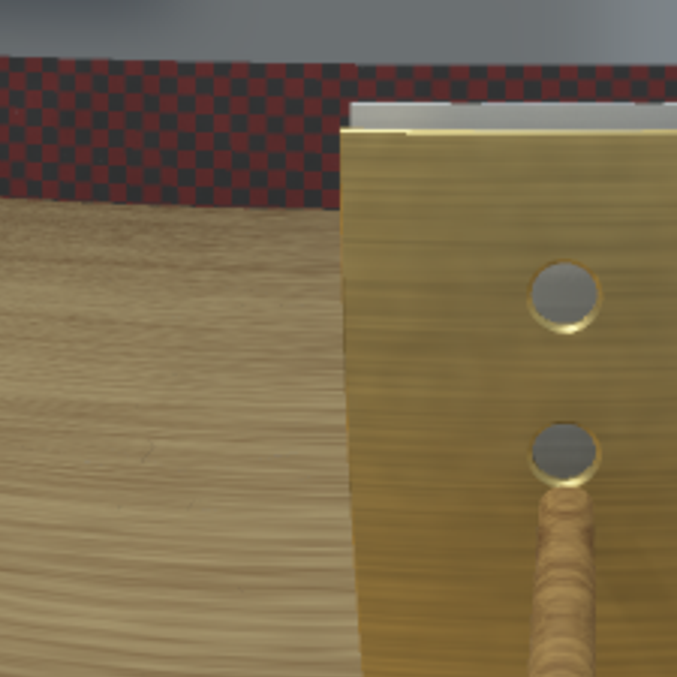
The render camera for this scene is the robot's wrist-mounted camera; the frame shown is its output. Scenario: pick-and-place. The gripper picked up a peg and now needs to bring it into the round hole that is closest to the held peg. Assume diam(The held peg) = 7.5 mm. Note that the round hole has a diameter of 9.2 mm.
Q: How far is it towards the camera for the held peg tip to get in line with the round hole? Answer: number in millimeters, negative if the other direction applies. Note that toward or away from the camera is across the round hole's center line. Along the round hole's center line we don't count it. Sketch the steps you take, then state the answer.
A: Tip at [566, 507], round hole at [564, 454]
Gap along the axis ≈ 8.5 mm
Pushed straight in, it lands at [566, 483]
Its miss has a component of 28.7 px farther from the camera
Scale that way ≈ 6.22 px/mm
Offset = 28.7 / 6.22 = 4.6 mm
=> 4.6

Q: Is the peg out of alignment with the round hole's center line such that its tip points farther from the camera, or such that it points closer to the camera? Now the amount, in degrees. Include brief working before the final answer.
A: Tip at [566, 507]
30 mm back along its center line: [562, 659]
If it were straight, that would be at [568, 614]
The difference has a component of 48.1 px farther from the camera
At about 7.19 px/mm, that's 48.1 / 7.19 = 6.7 mm
Its rear end leans asin(6.7 / 30) = 13° that way, so its tip points closer to the camera
=> 13 degrees closer
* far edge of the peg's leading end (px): [567, 527]
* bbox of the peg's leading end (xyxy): [539, 486, 594, 527]
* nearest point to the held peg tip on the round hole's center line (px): [564, 477]
